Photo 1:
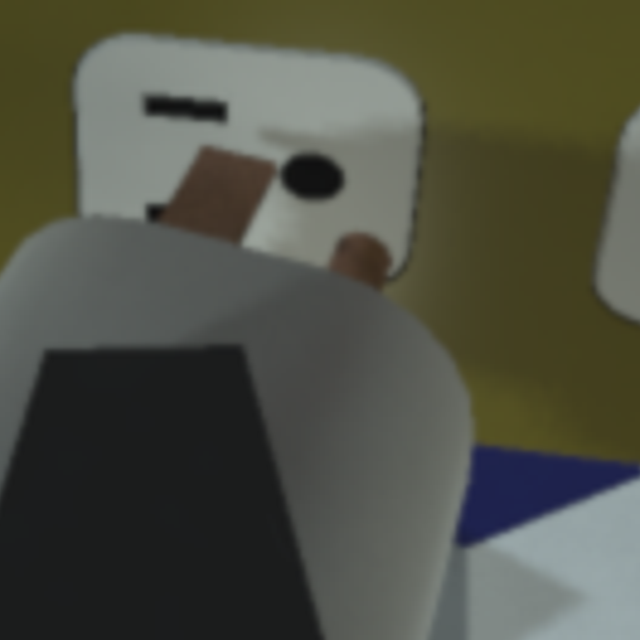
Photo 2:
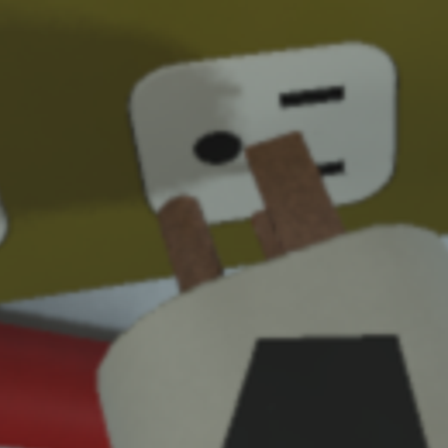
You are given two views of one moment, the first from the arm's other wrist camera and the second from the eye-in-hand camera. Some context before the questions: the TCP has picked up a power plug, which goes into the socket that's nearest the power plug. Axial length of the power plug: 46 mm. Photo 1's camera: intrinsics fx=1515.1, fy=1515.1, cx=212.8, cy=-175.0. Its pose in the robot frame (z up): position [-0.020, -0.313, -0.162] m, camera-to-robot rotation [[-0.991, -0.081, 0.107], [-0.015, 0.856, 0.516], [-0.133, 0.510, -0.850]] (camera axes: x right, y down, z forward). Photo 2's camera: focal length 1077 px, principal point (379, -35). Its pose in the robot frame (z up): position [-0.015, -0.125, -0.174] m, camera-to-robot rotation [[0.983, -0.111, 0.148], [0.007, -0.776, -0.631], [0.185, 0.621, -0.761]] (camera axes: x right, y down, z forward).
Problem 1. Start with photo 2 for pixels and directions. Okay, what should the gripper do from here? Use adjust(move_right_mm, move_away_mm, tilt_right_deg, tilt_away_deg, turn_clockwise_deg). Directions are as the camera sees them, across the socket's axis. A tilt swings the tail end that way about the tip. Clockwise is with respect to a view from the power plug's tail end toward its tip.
adjust(5.1, 0.4, -12, -6, 1)
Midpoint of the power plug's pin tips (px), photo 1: (296, 233)
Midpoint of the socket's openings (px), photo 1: (244, 170)
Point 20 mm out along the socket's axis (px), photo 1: (213, 356)
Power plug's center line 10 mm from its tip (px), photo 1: (258, 315)
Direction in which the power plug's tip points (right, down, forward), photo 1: [0.34, -0.40, 0.85]
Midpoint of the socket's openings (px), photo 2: (269, 141)
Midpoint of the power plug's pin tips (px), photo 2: (229, 189)
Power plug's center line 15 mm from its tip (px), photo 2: (273, 306)
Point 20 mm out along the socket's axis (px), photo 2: (290, 288)
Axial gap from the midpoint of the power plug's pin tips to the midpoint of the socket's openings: 6.4 mm
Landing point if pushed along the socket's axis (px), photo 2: (225, 145)
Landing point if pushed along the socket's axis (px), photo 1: (302, 179)

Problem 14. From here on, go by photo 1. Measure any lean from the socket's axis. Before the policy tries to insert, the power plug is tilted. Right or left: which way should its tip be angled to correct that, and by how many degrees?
Left, 12 degrees

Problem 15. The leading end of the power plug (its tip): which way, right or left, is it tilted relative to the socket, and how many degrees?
Right, 12°
